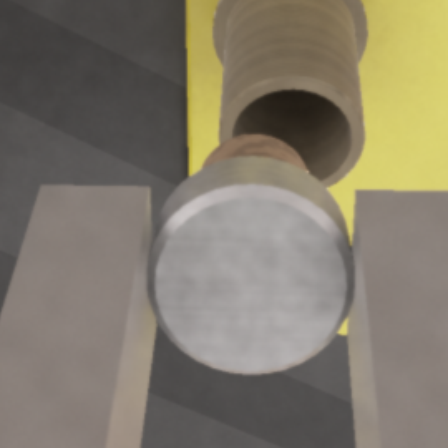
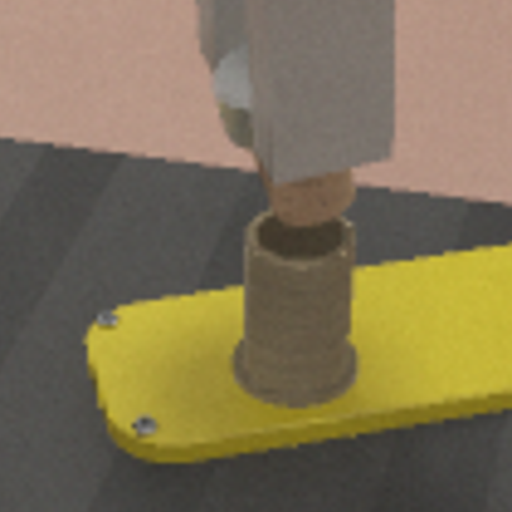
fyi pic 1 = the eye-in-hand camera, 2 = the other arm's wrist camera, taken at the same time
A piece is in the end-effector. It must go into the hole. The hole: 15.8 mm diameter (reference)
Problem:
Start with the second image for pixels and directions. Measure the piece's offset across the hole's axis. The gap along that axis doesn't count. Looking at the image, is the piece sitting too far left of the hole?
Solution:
No

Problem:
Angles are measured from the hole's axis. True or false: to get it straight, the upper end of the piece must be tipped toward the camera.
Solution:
False

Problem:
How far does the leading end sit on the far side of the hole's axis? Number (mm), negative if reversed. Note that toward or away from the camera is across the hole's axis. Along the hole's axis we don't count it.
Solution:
-4

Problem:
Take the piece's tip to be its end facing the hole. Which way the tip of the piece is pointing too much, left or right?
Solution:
It points too much to the right.

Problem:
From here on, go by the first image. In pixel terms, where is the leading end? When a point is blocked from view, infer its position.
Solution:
(253, 187)

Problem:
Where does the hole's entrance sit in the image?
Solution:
(291, 139)

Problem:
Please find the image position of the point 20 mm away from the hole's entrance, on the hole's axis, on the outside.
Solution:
(293, 238)

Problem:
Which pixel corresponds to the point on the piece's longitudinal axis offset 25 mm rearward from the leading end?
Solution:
(250, 276)

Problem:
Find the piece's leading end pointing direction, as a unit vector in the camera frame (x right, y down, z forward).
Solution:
[0.01, -0.31, 0.95]

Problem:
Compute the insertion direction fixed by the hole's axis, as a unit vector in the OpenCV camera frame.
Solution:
[0.02, -0.56, 0.83]

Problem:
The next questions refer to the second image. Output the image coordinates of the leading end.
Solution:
(314, 199)

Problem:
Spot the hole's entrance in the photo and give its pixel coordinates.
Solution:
(300, 233)

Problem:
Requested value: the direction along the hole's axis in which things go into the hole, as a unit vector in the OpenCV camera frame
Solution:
[0.05, 0.73, 0.68]

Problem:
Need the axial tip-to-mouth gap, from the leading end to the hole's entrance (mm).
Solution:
10 mm

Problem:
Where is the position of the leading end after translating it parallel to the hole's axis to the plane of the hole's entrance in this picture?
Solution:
(311, 248)

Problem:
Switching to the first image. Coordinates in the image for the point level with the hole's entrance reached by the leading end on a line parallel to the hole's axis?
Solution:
(254, 142)

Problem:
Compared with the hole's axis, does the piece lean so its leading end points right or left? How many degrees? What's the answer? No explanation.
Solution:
0°
